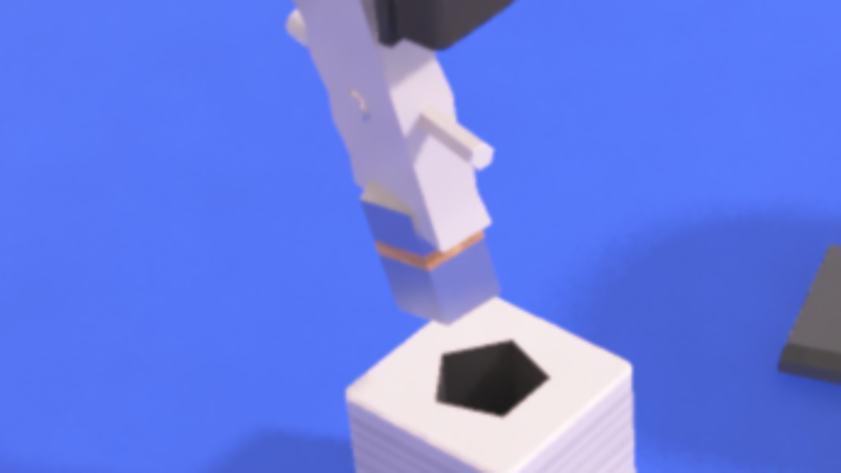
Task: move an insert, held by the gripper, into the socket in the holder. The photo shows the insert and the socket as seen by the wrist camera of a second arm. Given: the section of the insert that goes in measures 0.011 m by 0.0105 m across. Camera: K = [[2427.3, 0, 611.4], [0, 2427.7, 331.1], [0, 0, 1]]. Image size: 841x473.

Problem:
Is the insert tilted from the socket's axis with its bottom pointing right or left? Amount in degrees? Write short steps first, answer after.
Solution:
Bottom at (451, 291)
30 mm back along its center line: (374, 57)
If it were straight, that would be at (428, 49)
The difference has a component of 54.6 px left
At about 10.49 px/mm, that's 54.6 / 10.49 = 5.2 mm
Its tail end leans asin(5.2 / 30) = 10° that way, so its bottom points right
=> Right, 10°
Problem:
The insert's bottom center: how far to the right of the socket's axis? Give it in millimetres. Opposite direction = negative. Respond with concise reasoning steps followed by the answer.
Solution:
Bottom at (451, 291), socket at (488, 377)
Gap along the axis ≈ 13.2 mm
Pushed straight in, it lands at (459, 387)
Its miss has a component of 29.4 px left
Scale that way ≈ 9.33 px/mm
Offset = 29.4 / 9.33 = 3.2 mm
=> -3.2
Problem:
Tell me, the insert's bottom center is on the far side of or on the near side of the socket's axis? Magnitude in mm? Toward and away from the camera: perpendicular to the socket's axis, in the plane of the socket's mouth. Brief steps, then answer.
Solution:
Bottom at (451, 291), socket at (488, 377)
Gap along the axis ≈ 13.2 mm
Pushed straight in, it lands at (459, 387)
Its miss has a component of 6.6 px to the near side
Scale that way ≈ 6.15 px/mm
Offset = 6.6 / 6.15 = 1.1 mm
=> Near side, 1.1 mm
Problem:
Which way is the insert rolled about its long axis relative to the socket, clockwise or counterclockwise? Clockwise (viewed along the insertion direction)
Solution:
Clockwise
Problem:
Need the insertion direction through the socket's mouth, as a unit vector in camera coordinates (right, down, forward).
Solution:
[0.03, 0.76, 0.65]
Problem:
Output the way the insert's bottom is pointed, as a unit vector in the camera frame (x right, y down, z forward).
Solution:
[0.20, 0.74, 0.65]
